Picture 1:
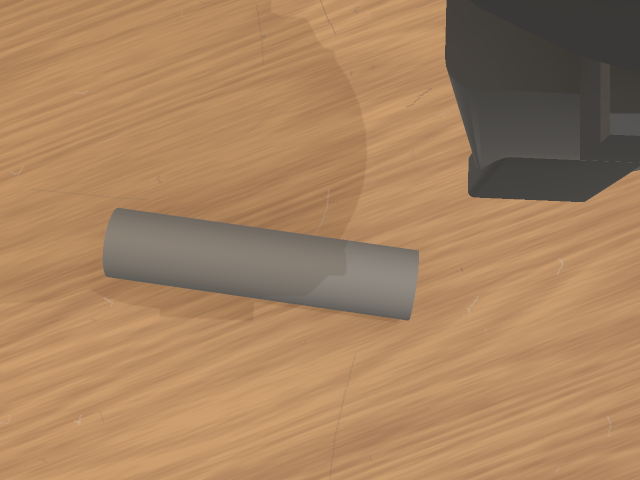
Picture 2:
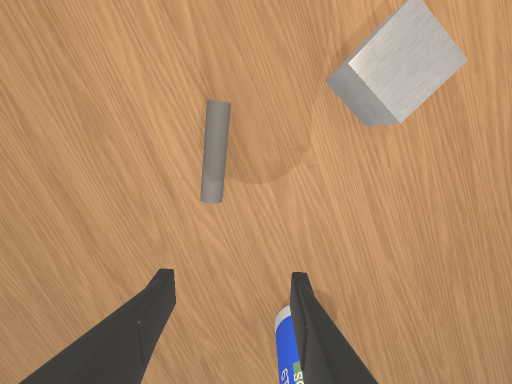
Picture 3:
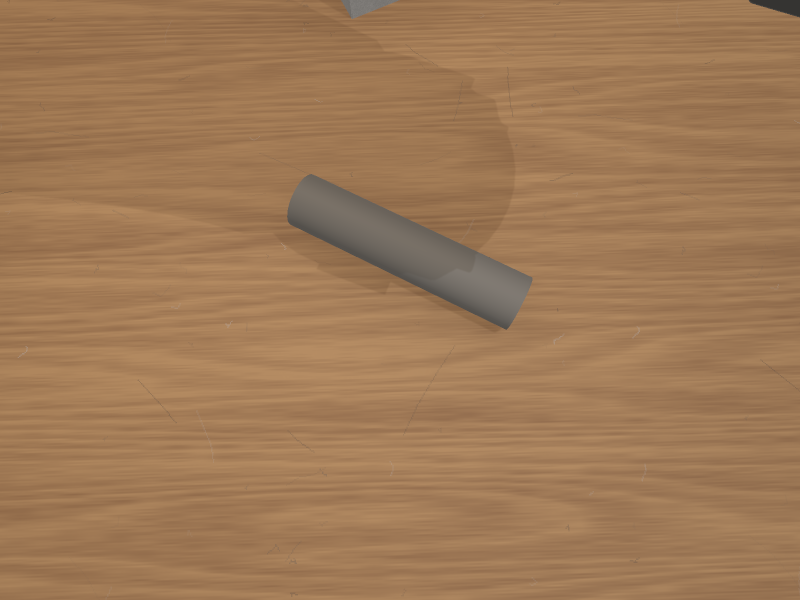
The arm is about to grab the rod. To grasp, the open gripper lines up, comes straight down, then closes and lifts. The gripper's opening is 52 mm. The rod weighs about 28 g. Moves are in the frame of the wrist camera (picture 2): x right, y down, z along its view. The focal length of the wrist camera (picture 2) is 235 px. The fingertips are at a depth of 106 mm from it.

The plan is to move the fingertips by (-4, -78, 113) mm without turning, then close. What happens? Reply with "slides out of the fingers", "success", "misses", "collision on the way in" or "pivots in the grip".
collision on the way in

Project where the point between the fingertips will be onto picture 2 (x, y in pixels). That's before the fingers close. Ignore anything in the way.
(240, 154)

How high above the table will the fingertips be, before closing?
9 mm

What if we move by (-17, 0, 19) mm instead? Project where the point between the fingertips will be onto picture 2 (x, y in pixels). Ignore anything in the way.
(203, 273)

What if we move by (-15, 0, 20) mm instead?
(209, 272)

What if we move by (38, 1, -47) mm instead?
(365, 370)

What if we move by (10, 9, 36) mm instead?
(254, 278)

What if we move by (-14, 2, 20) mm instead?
(209, 276)

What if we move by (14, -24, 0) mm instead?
(264, 234)

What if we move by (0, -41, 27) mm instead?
(237, 195)
